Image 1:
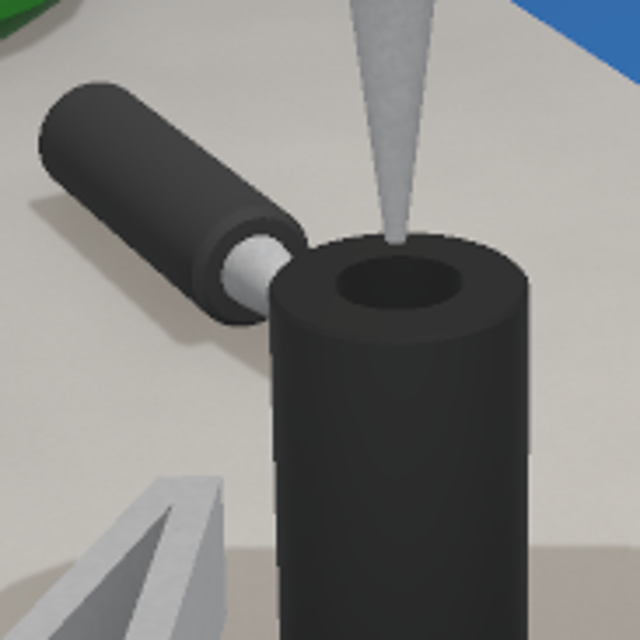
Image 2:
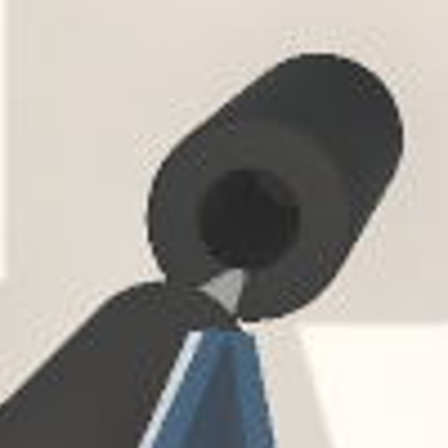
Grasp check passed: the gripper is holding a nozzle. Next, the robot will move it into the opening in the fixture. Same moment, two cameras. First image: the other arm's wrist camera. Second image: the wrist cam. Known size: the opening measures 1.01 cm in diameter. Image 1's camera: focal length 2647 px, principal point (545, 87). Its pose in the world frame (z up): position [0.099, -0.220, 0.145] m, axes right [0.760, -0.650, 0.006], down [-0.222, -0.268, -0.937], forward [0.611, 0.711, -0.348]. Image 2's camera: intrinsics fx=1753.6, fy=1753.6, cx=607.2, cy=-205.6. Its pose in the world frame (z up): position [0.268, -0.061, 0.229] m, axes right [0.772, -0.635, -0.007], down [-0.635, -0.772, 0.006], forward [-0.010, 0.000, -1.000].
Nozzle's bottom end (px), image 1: (395, 239)
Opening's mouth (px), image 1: (398, 282)
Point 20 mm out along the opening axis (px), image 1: (395, 39)
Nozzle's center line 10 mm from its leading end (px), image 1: (393, 115)
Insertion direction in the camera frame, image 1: [-0.01, 0.94, 0.35]
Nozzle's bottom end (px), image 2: (236, 276)
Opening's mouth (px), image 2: (249, 219)
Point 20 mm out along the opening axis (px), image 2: (199, 277)
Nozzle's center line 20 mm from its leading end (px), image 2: (183, 342)
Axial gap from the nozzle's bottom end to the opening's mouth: 5.4 mm
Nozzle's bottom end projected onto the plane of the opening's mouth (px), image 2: (248, 260)
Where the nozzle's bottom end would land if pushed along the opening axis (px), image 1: (396, 304)
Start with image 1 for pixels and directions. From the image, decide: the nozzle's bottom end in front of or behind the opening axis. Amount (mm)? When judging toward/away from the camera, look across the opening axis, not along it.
4.0 mm in front
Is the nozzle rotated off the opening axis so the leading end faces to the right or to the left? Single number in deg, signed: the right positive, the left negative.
0
